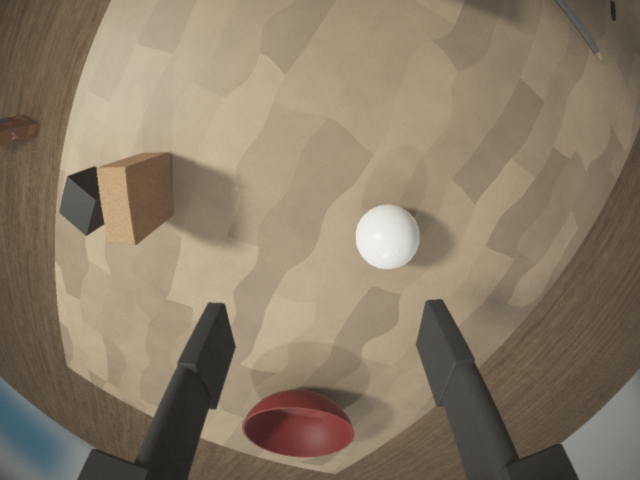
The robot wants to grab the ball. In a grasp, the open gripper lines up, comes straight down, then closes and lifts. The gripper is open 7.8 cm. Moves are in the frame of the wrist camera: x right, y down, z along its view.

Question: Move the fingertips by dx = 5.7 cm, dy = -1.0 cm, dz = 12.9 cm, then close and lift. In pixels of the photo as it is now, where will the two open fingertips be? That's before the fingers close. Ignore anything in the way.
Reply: (344, 270) and (432, 267)

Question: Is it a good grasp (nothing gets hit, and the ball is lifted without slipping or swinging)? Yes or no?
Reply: No

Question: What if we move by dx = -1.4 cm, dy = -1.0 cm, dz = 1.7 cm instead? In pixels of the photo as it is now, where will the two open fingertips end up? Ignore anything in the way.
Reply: (213, 295) and (380, 294)

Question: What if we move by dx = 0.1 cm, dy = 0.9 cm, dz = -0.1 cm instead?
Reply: (235, 348) and (422, 345)

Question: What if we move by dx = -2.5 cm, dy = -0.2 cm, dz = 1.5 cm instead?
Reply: (191, 309) and (356, 312)

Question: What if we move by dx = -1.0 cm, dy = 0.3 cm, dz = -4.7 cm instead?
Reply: (153, 378) and (438, 385)
